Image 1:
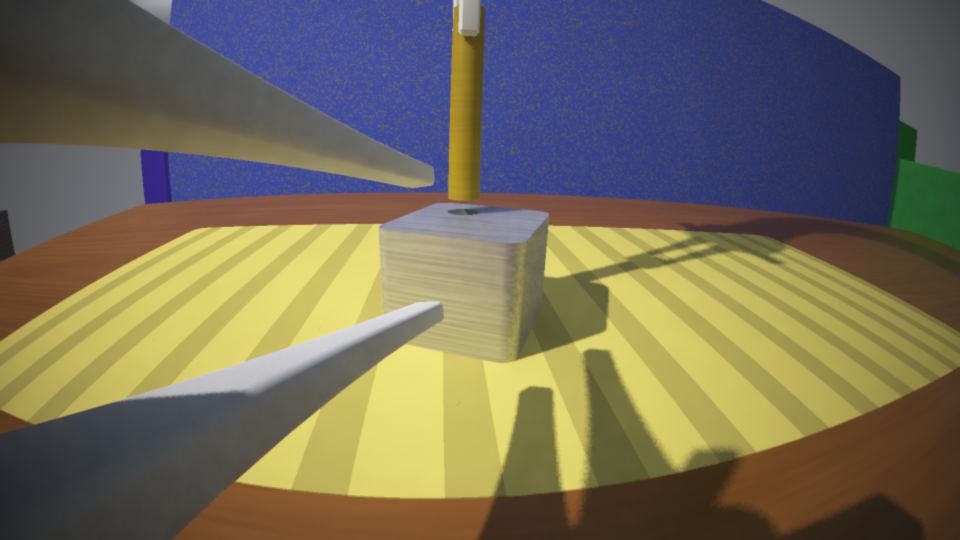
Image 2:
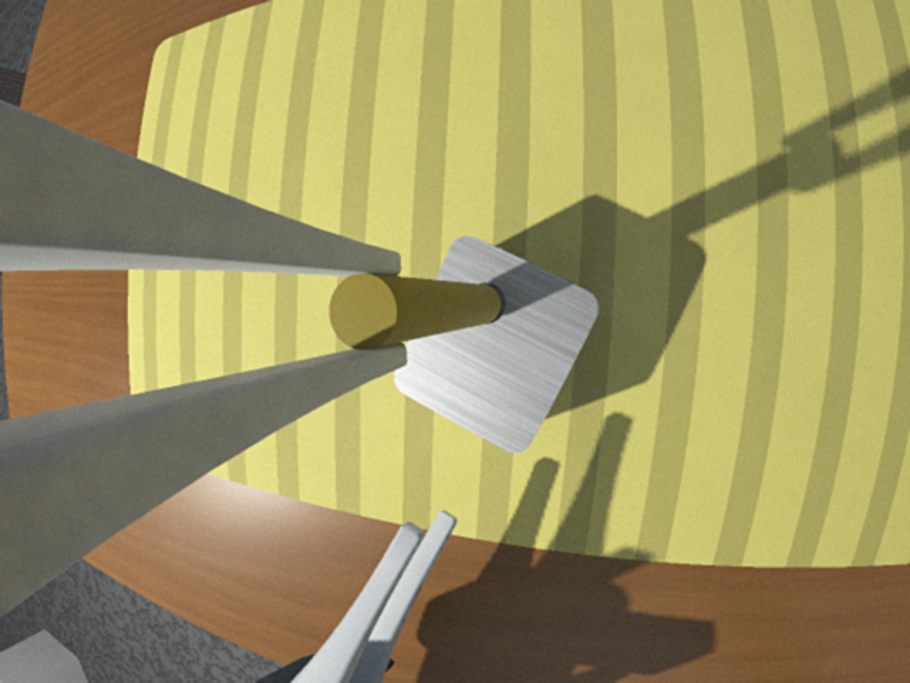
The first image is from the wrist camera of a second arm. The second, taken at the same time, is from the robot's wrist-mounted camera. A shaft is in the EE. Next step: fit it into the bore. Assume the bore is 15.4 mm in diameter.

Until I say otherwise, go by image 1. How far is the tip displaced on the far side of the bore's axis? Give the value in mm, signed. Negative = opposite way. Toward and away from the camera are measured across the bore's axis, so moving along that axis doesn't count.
-0.3
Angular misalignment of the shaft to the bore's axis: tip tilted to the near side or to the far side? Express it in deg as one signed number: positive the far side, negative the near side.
-0.2
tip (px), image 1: [463, 198]
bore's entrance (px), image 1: [463, 211]
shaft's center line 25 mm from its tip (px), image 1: [465, 144]
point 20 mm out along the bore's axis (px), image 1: [464, 169]
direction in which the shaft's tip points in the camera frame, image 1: [-0.03, 0.95, 0.32]
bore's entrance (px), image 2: [485, 303]
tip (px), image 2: [480, 304]
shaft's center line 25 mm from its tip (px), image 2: [460, 305]
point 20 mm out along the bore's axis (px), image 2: [471, 304]
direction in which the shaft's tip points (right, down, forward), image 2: [0.30, -0.08, 0.95]
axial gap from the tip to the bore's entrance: 6.6 mm
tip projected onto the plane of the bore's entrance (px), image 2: [485, 304]
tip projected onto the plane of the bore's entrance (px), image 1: [463, 212]
